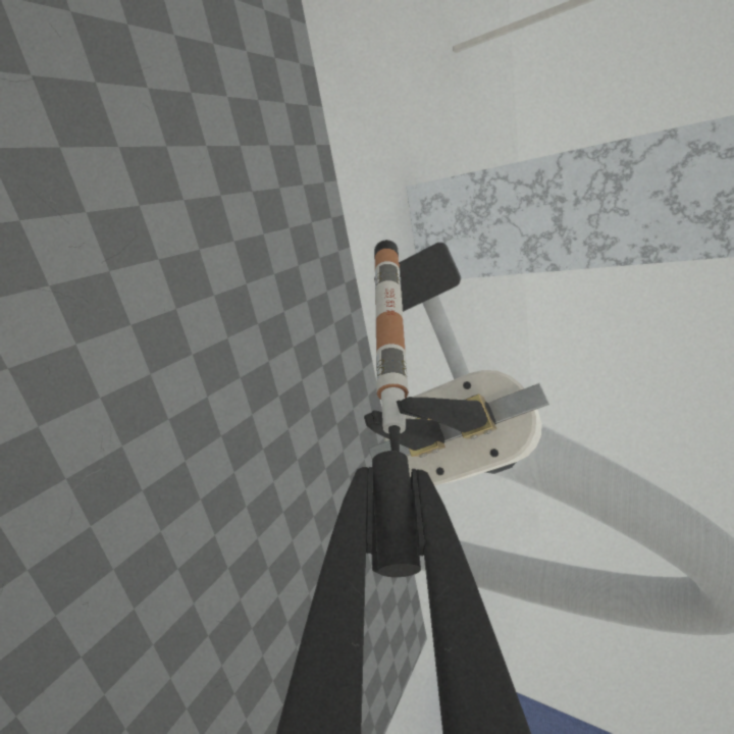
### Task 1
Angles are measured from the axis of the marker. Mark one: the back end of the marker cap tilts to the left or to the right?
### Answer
right

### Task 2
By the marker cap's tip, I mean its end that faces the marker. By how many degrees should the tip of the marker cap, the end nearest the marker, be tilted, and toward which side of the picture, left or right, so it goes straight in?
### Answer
3° to the right

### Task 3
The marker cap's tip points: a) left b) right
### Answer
a

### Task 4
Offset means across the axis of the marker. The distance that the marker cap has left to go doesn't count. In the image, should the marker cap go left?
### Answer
No

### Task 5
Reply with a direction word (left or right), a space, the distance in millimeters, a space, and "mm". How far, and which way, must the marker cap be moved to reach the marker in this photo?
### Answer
right 2.2 mm

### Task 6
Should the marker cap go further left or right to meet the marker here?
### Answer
right
